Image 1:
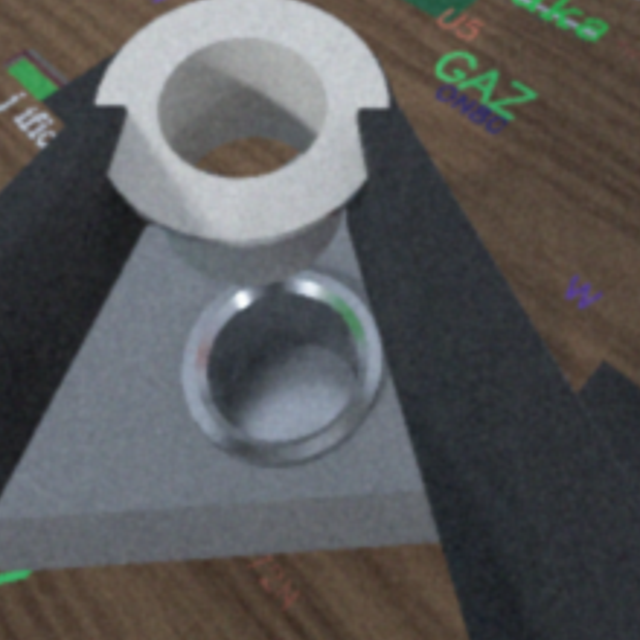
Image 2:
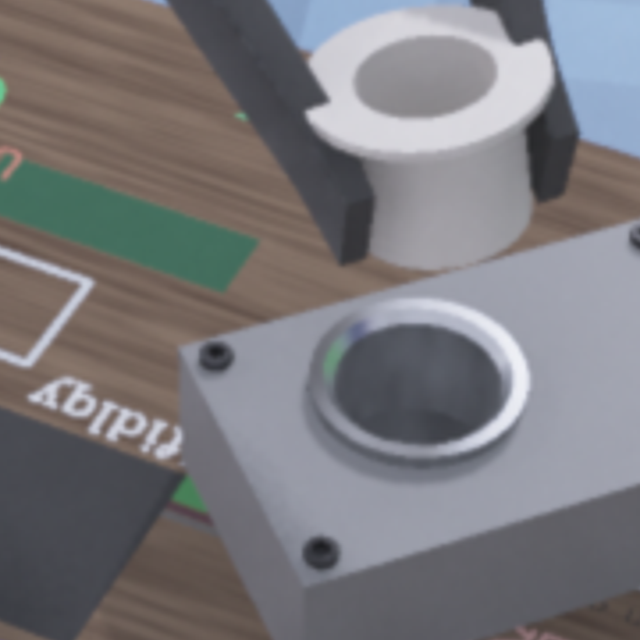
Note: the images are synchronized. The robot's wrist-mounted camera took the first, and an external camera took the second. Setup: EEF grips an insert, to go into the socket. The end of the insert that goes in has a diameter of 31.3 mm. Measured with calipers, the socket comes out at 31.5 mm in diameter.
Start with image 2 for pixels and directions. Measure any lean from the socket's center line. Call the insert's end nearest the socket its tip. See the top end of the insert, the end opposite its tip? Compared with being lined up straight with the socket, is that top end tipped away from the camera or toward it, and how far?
Away from the camera, 5 degrees.

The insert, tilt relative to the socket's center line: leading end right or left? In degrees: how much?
Right, 8°

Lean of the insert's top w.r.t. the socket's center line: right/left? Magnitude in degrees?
Left, 8°

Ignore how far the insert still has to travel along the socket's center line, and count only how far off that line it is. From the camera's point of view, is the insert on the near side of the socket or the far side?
The near side.

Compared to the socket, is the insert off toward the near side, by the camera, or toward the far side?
Toward the near side, 5.5 mm.

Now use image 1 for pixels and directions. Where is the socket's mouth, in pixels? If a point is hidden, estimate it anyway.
(281, 357)

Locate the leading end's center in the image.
(252, 198)

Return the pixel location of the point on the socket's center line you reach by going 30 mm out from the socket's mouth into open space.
(262, 279)

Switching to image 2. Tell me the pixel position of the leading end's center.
(441, 212)

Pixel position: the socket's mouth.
(418, 375)

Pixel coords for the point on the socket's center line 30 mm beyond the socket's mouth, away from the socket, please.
(425, 259)

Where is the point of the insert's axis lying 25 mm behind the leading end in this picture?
(427, 94)

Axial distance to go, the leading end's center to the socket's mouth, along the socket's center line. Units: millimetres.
46.5 mm

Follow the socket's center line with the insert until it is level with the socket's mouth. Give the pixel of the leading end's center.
(429, 397)

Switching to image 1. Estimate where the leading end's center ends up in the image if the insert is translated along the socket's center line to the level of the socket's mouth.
(283, 330)

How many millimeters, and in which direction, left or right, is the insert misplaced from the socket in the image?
1.7 mm, right

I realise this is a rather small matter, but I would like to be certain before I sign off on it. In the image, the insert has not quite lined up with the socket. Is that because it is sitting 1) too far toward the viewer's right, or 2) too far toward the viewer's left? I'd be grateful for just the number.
1
